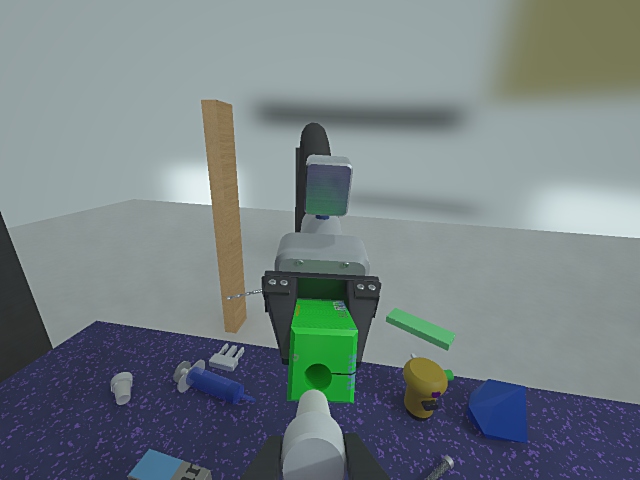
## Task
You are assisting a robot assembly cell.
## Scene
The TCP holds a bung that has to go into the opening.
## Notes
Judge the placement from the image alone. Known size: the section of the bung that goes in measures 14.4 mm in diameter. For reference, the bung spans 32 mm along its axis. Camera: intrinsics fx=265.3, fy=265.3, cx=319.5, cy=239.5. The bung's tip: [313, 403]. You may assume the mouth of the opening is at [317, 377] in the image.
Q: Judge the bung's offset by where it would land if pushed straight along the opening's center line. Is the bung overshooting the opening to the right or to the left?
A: left
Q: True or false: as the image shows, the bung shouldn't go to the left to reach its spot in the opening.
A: True
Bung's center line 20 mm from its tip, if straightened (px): [313, 440]
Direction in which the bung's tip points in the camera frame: [-0.03, 0.02, 1.00]
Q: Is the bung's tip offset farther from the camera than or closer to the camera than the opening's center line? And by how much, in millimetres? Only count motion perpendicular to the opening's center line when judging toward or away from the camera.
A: 3 mm closer
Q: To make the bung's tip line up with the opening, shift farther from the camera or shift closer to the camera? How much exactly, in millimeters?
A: 3 mm farther
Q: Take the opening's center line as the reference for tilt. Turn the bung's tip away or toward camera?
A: toward
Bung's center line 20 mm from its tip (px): [313, 438]
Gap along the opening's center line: 26 mm
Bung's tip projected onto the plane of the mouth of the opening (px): [312, 372]
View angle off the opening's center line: 27.8 deg
